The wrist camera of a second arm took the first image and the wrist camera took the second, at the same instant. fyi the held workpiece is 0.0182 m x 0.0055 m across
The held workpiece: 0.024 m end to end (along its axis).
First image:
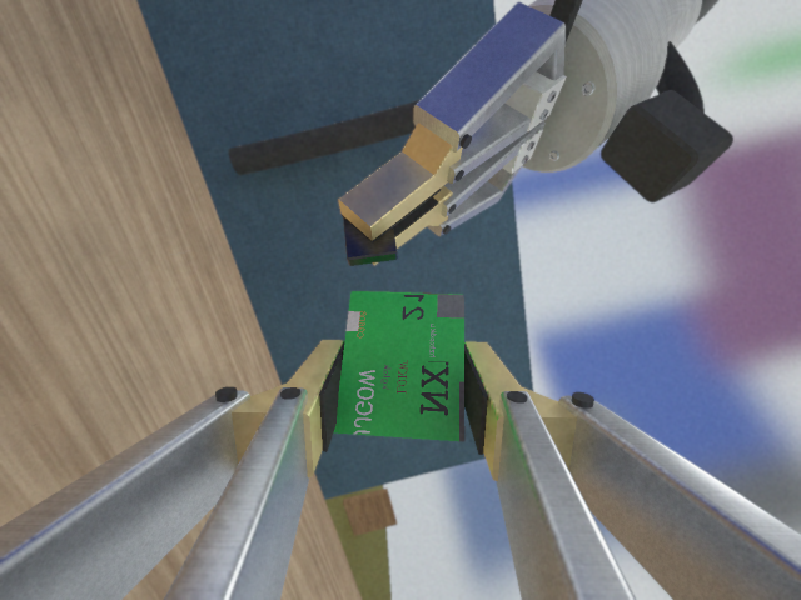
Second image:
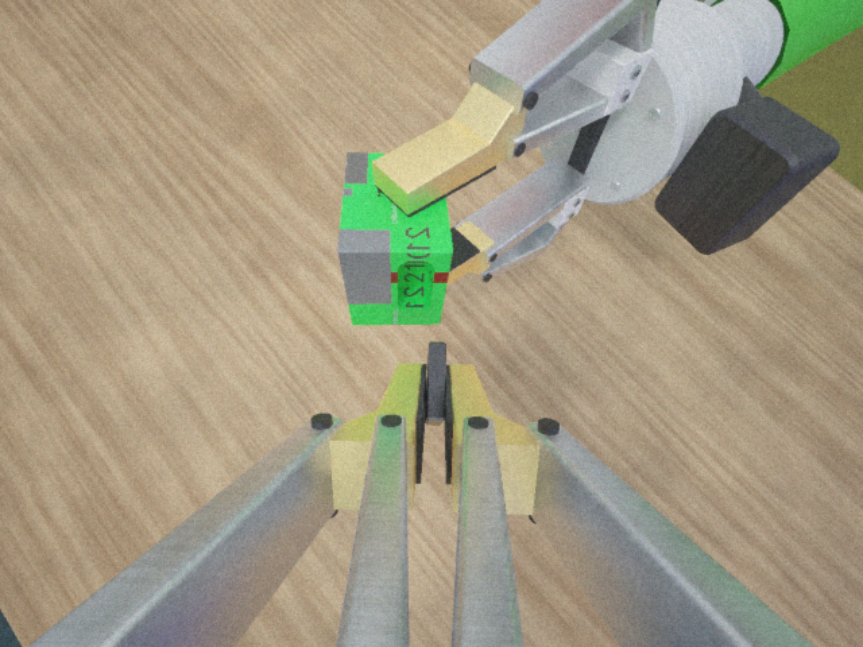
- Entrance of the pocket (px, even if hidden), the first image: (416, 302)
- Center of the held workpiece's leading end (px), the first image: (373, 260)
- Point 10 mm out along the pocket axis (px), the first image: (417, 277)
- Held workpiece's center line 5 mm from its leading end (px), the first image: (371, 248)
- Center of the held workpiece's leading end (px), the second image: (436, 349)
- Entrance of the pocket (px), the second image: (415, 288)
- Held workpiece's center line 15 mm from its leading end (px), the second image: (435, 394)
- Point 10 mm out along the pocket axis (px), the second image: (416, 314)
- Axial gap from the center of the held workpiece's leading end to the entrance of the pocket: 0.0134 m
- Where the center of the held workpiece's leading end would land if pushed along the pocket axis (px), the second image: (433, 316)
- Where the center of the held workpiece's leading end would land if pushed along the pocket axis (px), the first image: (369, 294)
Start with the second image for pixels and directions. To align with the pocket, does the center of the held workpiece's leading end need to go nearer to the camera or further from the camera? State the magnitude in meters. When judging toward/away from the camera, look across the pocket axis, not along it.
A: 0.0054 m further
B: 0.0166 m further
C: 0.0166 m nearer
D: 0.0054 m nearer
C
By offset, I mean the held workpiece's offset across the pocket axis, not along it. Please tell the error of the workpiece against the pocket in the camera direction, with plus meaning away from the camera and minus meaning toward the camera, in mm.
+16.6 mm
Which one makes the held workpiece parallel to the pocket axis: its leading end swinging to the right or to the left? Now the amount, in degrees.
5° left
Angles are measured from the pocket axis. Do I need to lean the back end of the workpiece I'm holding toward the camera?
Yes.
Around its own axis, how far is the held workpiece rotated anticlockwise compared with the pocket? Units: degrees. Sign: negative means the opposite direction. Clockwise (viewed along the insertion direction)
+2
